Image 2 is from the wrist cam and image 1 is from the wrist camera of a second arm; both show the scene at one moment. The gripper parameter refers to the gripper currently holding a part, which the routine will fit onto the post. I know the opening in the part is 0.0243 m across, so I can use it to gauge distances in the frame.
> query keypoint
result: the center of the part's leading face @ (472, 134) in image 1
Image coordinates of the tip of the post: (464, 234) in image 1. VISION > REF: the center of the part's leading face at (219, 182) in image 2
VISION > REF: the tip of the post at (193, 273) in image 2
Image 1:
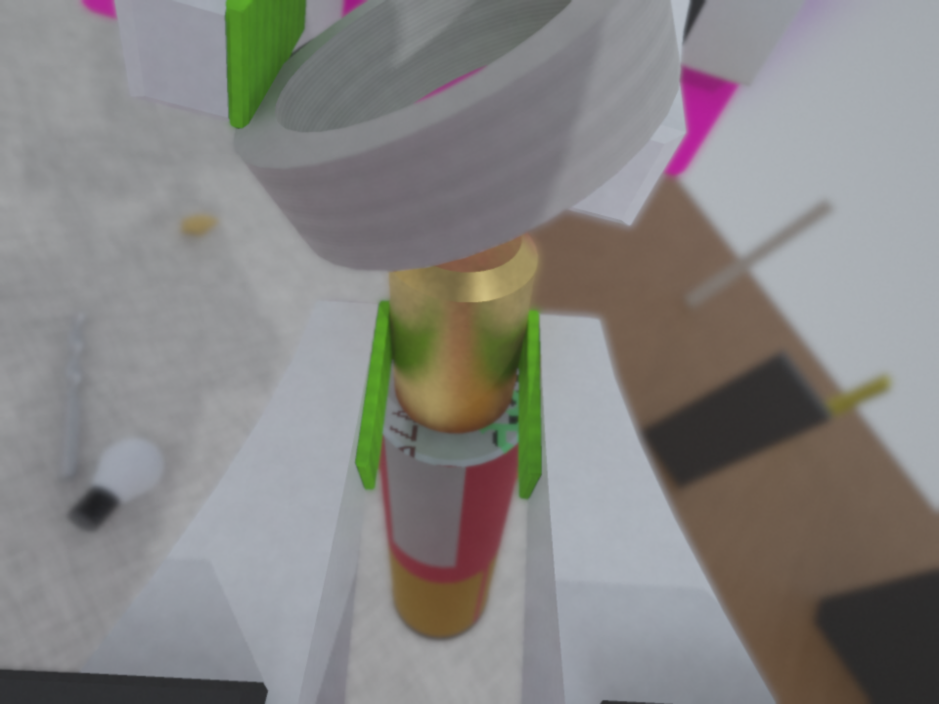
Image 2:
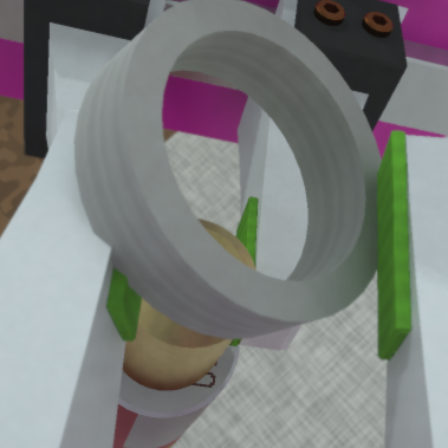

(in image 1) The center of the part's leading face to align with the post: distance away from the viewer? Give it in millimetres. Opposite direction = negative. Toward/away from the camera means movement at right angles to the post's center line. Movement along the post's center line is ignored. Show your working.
Image 1: leading end at (472, 134), post at (464, 234)
Image 2: leading end at (219, 182), post at (193, 273)
Let g be the gap along the axis, d the offset away from image 1's camera, and s the offset to the right in image 1
s ≈ 0.2 mm
In image 1 it looks 7.8 mm out along the axis: 0.8 g + 0.6 d = 7.8
In image 2 it looks 9.3 mm out along the axis: 0.38 g - 0.89 d - 0.23 s = 9.3
Solving: g = 13.4 mm, d = -4.8 mm
So: 4.8
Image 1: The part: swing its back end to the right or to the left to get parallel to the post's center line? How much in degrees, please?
26 degrees right
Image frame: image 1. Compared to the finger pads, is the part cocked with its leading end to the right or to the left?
Right
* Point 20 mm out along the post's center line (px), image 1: (478, 19)
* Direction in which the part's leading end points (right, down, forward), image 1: [0.39, 0.62, 0.68]
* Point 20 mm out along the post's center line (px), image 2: (228, 193)
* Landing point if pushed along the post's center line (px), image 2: (198, 235)
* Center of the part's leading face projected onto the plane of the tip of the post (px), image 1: (463, 264)
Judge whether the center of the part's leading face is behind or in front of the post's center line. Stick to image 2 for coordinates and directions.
Behind
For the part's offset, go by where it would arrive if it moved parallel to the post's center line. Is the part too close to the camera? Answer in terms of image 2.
No.
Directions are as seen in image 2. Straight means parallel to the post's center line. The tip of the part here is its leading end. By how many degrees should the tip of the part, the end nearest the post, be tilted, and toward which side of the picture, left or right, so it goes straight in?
26° to the right
